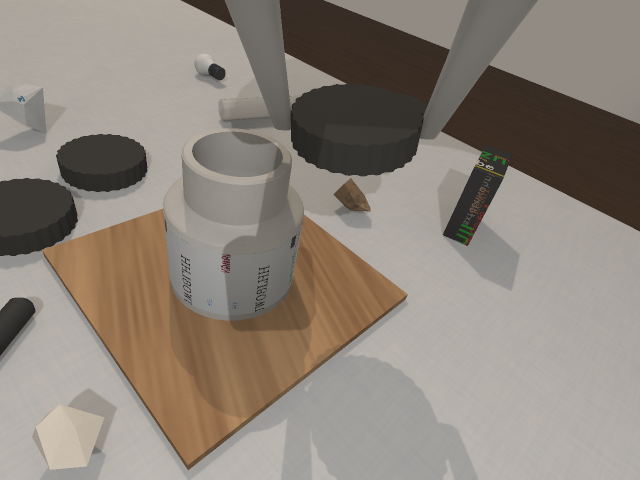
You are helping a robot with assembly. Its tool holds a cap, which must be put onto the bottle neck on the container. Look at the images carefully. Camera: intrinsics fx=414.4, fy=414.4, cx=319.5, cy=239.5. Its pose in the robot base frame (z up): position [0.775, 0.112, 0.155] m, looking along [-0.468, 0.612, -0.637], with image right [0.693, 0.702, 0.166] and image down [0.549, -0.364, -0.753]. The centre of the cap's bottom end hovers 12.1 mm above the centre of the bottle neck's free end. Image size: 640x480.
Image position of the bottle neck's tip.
(238, 152)
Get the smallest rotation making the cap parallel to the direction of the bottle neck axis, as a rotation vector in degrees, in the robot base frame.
[-8, 3, 0]
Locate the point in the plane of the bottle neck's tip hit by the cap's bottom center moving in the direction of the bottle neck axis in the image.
(347, 167)
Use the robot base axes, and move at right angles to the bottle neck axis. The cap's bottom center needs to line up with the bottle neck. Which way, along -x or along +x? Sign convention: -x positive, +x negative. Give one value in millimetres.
30
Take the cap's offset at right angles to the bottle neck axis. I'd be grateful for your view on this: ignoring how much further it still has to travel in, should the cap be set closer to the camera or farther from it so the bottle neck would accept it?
closer
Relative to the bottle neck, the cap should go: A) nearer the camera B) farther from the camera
A
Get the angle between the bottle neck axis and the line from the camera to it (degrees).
61
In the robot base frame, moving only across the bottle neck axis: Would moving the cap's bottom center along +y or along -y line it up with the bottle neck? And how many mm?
32 mm -y
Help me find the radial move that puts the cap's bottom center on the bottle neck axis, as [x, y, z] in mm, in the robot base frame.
[-29.8, -32.1, 0.0]
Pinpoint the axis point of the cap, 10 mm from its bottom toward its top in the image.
(356, 116)
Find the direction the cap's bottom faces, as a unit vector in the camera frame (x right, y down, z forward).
[-0.03, 0.72, 0.69]
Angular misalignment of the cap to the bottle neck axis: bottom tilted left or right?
Right
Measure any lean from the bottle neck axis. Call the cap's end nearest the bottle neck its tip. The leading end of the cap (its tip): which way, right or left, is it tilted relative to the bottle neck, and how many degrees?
Right, 7°
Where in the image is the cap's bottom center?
(354, 140)
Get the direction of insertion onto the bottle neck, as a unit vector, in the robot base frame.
[0.00, 0.00, -1.00]
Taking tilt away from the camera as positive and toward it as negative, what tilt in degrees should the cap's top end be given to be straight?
+3°
